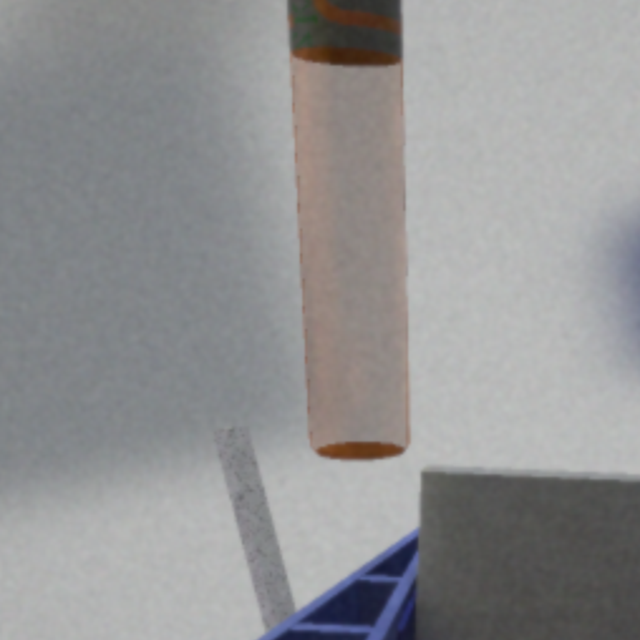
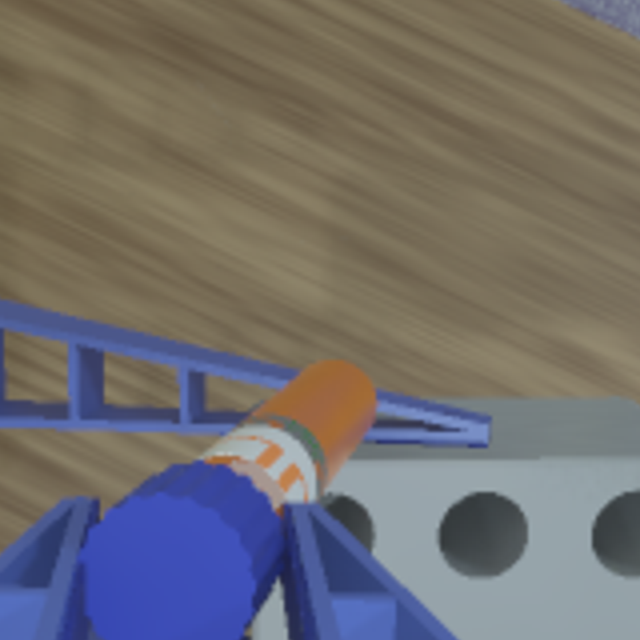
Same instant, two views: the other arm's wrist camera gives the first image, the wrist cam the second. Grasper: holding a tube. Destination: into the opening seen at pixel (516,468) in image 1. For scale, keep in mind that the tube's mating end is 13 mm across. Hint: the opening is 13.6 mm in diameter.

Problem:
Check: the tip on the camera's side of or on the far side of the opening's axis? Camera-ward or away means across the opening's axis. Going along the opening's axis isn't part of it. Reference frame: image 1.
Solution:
far side
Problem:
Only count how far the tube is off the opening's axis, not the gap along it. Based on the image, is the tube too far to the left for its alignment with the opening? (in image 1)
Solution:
Yes
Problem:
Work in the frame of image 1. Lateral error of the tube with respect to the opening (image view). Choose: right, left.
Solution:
Left
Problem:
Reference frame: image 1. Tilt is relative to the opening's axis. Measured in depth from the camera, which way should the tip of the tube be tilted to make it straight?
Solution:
Toward the camera
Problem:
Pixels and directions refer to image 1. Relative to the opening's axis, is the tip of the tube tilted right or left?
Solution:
right
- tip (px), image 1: [360, 450]
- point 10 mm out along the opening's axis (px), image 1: [519, 392]
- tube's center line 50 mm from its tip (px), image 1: [346, 32]
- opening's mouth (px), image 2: [329, 536]
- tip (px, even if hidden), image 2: [333, 403]
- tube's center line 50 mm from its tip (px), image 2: [267, 474]
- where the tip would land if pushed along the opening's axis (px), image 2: [332, 401]
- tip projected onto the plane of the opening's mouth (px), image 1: [360, 462]
